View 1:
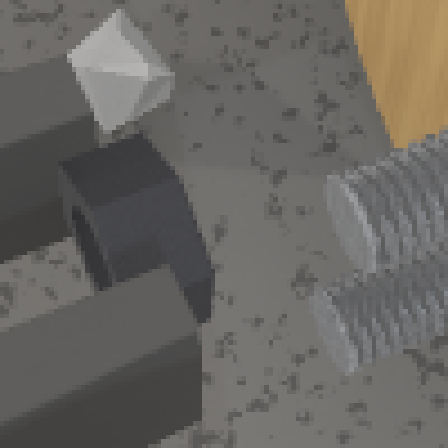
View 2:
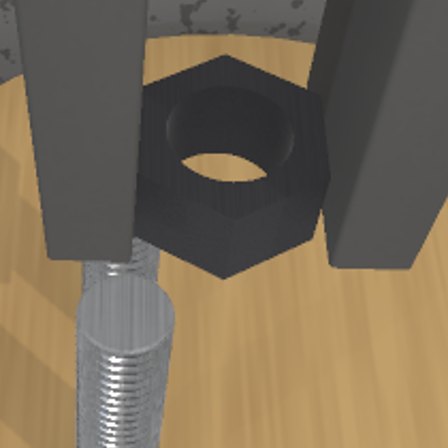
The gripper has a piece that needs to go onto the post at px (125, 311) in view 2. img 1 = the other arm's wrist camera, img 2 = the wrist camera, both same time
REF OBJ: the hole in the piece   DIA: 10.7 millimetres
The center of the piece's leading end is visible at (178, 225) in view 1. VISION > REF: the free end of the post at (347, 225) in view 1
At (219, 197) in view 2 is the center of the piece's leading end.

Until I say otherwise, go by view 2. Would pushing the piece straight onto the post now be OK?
No. Shift the piece 7 mm left and 4 mm closer to the camera. Then push it straight on.
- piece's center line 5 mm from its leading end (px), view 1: (129, 244)
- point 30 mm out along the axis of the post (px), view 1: (36, 351)
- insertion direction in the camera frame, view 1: [0.91, -0.37, 0.17]
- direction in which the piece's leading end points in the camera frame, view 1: [0.91, -0.36, 0.20]
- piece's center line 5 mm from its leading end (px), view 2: (225, 160)
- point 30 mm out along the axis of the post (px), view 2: (140, 79)
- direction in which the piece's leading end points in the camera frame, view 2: [-0.04, 0.53, 0.85]
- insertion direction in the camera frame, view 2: [-0.04, 0.56, 0.83]
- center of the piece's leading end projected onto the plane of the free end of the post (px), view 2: (204, 285)
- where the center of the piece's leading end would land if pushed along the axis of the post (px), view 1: (307, 174)
